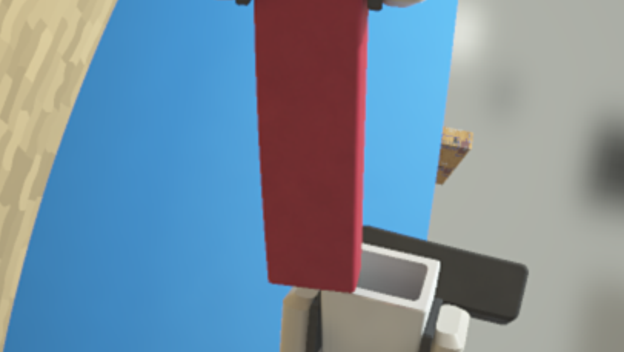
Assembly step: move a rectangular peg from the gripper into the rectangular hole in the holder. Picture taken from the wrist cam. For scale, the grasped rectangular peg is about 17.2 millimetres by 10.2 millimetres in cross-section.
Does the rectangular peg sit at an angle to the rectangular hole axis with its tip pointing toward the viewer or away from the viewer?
Toward
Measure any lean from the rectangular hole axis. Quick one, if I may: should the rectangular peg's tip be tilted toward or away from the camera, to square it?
Away
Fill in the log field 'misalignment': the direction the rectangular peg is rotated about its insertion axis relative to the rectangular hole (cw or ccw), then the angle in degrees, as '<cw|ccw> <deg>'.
ccw 8.8
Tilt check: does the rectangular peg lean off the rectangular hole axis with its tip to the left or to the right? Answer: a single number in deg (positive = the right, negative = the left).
1.2
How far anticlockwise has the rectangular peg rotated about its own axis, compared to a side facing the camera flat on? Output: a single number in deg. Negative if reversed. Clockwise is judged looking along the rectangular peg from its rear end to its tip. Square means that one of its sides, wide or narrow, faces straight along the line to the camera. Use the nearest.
-12.5
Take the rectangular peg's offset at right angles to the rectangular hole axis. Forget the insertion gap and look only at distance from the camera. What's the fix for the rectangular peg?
Move it away from the camera.
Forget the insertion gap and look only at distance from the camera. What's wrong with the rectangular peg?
Too close to the camera.
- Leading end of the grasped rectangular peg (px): (315, 273)
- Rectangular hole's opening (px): (382, 273)
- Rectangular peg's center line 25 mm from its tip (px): (313, 158)
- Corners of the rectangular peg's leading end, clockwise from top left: (280, 254), (361, 263), (354, 293), (266, 283)
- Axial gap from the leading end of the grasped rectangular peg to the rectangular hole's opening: 4 mm
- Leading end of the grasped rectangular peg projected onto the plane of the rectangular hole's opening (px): (315, 285)
